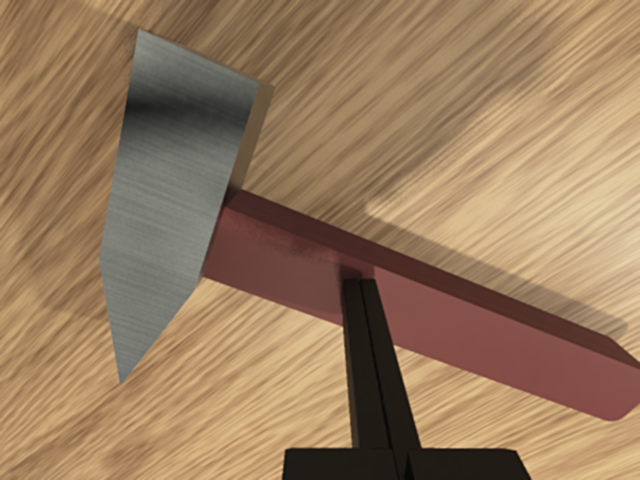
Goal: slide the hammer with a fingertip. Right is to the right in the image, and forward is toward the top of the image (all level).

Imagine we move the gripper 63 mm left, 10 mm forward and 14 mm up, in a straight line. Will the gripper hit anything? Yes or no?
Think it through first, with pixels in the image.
Path of the gripper's tip: (358, 299) to (130, 293)
Height above the table: 23 mm to 36 mm
Nothing is in the way.
Answer: No

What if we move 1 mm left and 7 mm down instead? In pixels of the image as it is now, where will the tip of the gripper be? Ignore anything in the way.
(354, 287)

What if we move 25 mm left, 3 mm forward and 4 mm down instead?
(282, 283)

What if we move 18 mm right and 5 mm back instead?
(414, 312)

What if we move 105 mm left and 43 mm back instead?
(72, 394)

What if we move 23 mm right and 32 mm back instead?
(419, 376)
